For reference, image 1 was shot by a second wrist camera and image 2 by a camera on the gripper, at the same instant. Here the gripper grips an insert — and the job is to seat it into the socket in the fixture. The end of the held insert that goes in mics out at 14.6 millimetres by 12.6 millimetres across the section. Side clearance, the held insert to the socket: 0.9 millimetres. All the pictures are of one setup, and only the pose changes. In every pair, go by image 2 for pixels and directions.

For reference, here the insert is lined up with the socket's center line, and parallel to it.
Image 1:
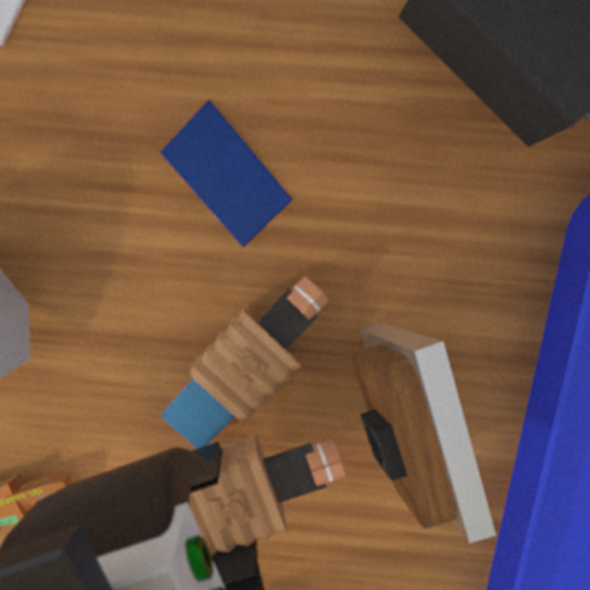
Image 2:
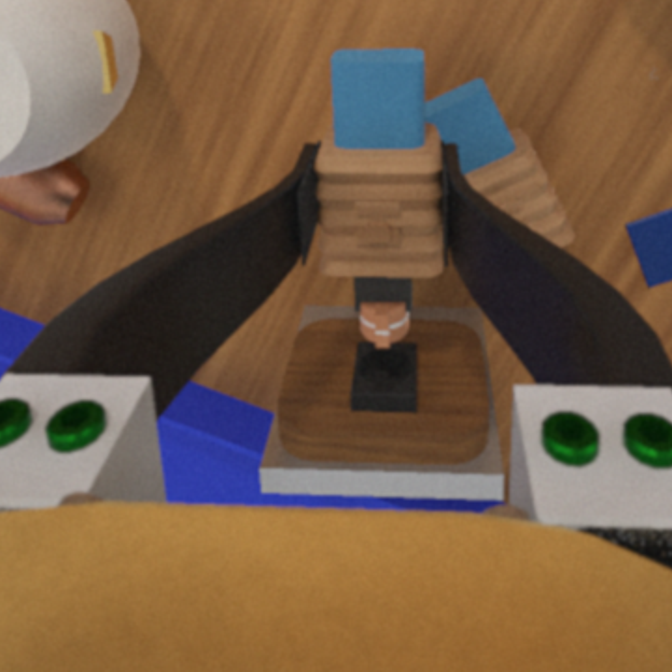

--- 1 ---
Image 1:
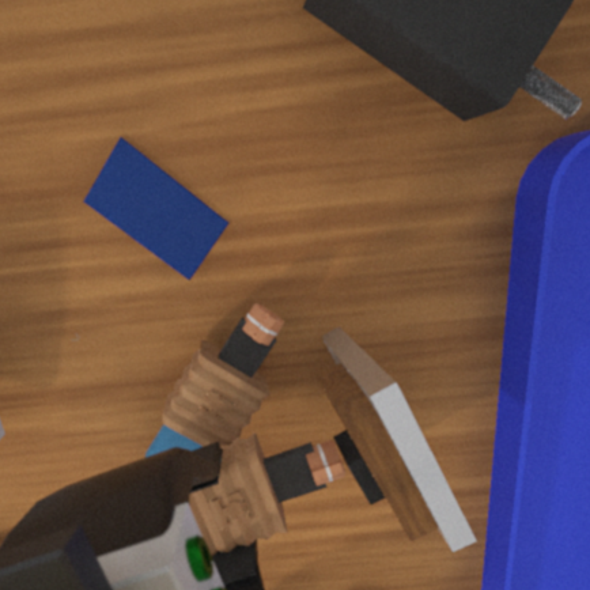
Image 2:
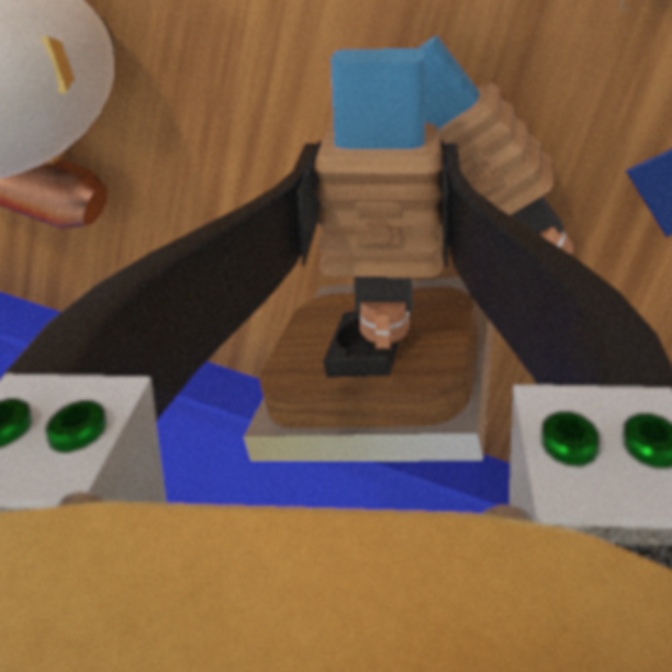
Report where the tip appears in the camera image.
(384, 328)
